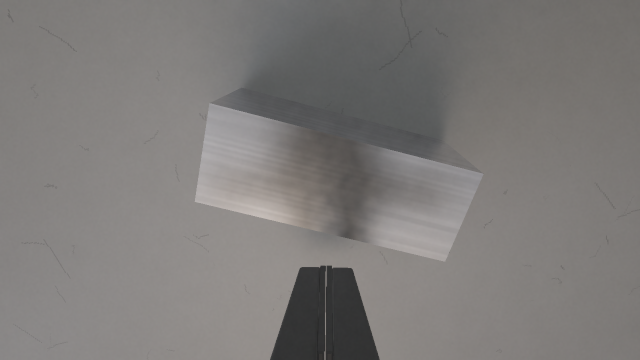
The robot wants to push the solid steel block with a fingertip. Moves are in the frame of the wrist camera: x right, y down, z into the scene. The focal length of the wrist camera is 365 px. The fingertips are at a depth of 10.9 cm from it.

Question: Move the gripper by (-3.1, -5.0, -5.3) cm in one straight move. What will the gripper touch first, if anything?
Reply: The solid steel block

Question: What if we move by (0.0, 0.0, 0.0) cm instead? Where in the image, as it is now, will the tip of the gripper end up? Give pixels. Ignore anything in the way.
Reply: (325, 276)
